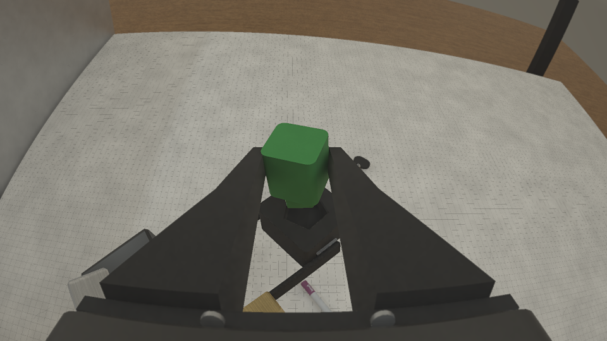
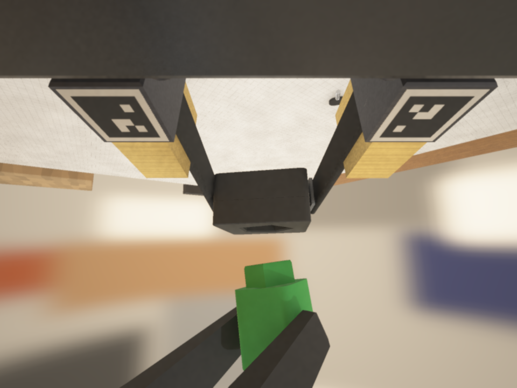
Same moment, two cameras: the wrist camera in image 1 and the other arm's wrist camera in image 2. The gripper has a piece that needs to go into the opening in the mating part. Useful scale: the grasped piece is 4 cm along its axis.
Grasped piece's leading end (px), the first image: (301, 195)
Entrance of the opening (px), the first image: (305, 209)
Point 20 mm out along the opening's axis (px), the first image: (305, 190)
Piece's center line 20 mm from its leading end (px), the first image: (298, 170)
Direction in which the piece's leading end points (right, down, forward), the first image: [0.07, 0.69, 0.72]
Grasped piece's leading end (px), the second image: (268, 262)
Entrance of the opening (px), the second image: (265, 229)
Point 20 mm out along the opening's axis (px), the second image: (266, 270)
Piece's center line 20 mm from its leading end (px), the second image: (275, 308)
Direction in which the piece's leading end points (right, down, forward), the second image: [-0.14, -0.95, 0.28]
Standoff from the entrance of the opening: 16.3 mm
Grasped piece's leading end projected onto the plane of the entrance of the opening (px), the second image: (267, 228)
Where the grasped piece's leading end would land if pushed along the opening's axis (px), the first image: (300, 210)
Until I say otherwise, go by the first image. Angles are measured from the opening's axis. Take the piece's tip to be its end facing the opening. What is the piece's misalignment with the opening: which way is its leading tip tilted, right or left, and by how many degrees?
Right, 5 degrees
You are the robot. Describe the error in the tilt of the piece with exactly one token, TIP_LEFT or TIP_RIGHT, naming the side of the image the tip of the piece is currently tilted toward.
TIP_RIGHT
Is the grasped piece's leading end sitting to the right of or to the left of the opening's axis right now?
Left
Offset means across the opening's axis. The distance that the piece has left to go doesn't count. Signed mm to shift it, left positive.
-2.6 mm
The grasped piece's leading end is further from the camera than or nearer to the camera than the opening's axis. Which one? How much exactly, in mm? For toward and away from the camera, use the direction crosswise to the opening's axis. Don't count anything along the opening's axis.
0.6 mm nearer
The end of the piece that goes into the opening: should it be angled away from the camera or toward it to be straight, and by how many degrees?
Away from the camera, 5°
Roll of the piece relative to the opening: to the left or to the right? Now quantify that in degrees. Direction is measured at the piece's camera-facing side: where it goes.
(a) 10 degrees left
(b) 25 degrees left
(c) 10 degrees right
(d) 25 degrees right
d
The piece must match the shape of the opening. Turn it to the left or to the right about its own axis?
Left
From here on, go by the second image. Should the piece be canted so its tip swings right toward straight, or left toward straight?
Right
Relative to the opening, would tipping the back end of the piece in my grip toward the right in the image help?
No
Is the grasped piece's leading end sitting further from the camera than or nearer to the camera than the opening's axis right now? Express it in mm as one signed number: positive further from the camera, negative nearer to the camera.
-2.4
